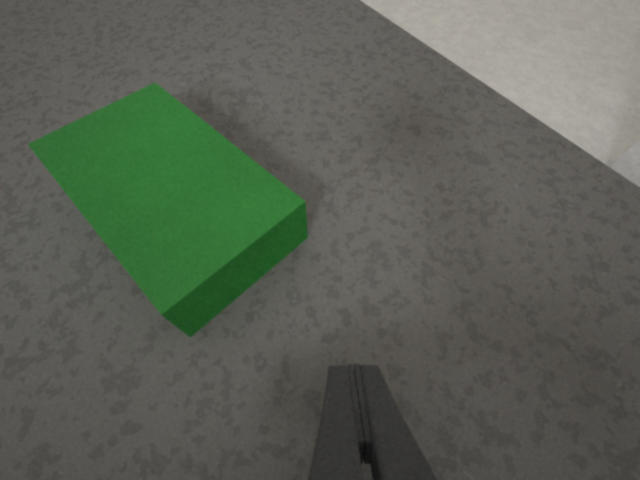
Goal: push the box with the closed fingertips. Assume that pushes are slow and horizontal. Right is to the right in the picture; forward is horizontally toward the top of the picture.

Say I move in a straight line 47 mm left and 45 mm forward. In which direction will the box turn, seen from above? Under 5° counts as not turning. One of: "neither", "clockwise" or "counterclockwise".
neither
